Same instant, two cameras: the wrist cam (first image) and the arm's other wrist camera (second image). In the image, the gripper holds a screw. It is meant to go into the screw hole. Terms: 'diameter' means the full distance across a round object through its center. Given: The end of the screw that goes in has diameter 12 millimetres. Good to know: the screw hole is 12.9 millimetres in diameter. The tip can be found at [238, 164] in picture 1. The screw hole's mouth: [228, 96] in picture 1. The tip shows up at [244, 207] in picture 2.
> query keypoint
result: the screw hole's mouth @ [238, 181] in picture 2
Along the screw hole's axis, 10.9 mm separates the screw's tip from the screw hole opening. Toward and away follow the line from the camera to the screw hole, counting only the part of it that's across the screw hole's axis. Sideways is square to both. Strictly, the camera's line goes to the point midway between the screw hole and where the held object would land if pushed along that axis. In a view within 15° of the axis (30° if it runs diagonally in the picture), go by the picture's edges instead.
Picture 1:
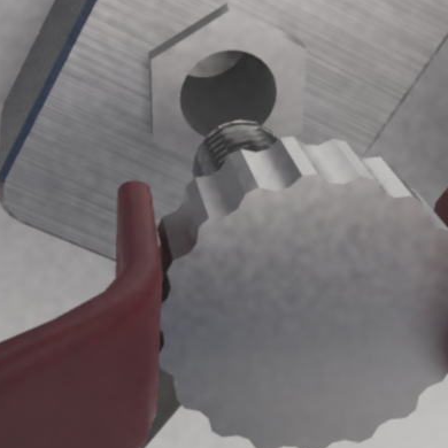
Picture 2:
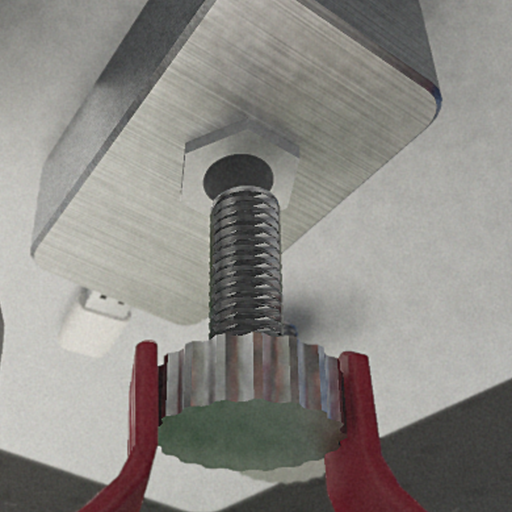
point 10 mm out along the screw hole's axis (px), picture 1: [240, 128]
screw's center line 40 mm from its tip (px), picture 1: [306, 310]
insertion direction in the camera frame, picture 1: [-0.03, -0.54, 0.84]
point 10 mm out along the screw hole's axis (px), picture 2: [239, 222]
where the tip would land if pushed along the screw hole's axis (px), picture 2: [243, 162]
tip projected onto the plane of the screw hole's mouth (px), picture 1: [225, 128]
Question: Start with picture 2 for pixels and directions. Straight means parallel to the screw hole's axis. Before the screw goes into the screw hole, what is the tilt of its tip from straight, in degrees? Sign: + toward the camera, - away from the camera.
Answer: +7°
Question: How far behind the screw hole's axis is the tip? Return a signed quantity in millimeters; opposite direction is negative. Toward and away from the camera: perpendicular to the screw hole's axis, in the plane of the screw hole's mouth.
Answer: -4
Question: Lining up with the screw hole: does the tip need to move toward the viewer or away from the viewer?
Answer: away
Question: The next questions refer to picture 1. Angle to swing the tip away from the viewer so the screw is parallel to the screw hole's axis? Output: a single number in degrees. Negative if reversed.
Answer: -6
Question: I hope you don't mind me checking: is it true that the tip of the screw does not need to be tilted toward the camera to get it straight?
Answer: No
